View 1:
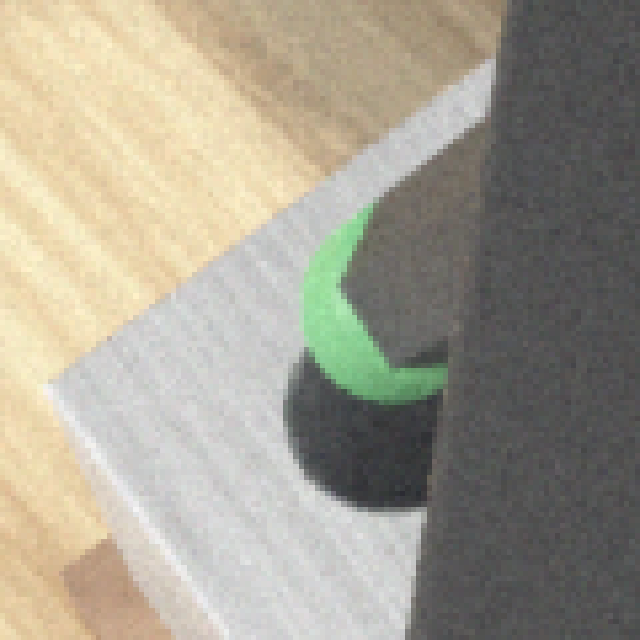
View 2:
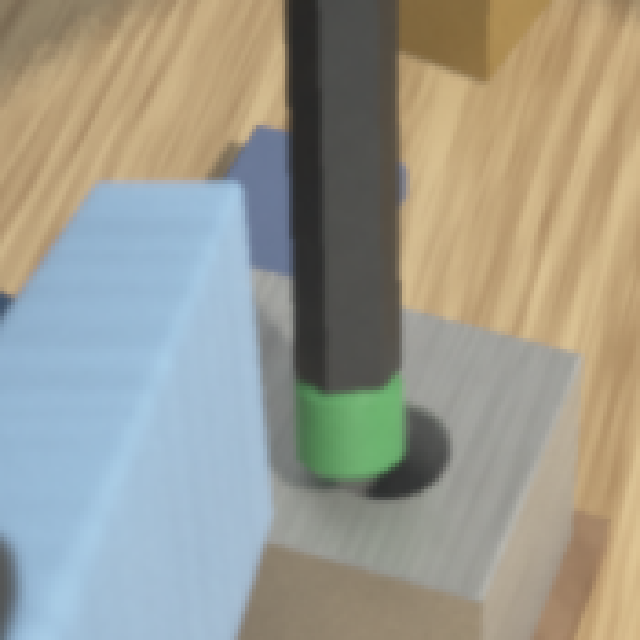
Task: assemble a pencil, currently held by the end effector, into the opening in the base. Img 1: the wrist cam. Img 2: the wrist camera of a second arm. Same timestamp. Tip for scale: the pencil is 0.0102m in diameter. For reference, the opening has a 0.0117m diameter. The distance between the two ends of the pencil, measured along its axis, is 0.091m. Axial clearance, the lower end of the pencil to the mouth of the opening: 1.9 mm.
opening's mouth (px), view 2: (387, 449)
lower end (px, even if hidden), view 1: (387, 308)
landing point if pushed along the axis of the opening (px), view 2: (350, 473)
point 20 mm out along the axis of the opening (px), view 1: (354, 244)
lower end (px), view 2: (350, 460)
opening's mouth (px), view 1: (398, 401)
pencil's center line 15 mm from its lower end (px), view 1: (462, 259)
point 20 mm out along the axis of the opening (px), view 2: (384, 310)
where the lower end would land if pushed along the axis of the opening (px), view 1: (391, 323)
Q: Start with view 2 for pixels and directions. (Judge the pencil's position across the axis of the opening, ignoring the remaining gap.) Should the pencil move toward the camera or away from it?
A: away
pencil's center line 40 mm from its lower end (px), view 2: (342, 54)
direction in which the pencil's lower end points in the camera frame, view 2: [-0.03, 0.94, 0.33]
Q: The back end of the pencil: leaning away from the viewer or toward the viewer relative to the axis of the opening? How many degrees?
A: away, 26 degrees
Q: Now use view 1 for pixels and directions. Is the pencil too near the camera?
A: No
